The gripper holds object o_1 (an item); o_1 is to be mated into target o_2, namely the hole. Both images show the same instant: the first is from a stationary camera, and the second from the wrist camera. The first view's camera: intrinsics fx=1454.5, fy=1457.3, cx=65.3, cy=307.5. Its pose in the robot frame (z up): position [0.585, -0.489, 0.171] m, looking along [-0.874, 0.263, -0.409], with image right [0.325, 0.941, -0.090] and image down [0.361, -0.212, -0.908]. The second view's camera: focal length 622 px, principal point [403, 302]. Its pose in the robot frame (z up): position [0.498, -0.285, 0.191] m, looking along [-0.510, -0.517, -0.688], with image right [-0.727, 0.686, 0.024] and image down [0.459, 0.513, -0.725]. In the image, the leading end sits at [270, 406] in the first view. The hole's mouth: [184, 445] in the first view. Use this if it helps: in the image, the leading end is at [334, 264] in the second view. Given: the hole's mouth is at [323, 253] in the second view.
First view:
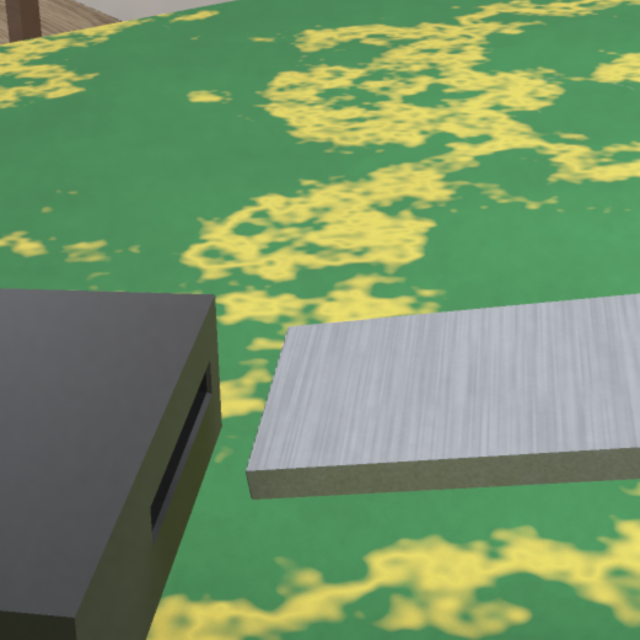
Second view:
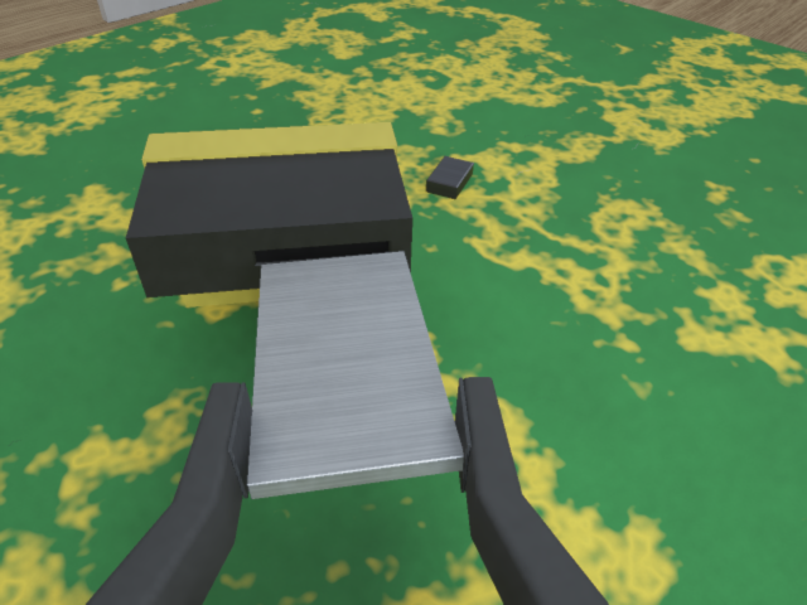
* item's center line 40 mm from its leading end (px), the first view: [550, 385]
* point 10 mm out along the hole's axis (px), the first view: [249, 449]
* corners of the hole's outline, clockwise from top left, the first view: [209, 365], [211, 392], [153, 540], [151, 509]
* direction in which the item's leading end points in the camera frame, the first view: [-0.94, 0.10, 0.34]
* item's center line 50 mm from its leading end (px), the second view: [346, 370]
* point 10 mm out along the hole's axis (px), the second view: [325, 272]
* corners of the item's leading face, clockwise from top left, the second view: [261, 264], [403, 250], [403, 263], [263, 277]
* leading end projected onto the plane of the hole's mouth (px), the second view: [331, 238]
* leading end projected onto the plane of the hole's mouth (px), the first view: [185, 401]
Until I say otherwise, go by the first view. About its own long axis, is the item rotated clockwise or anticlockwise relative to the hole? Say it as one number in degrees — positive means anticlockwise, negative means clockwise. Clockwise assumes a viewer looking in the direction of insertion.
+1
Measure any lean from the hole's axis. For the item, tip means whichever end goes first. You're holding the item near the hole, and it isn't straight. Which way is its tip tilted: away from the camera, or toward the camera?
away
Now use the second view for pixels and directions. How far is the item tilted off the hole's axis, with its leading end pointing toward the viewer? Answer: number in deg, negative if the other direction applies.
-8
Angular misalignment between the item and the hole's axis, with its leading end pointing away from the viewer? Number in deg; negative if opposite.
+8
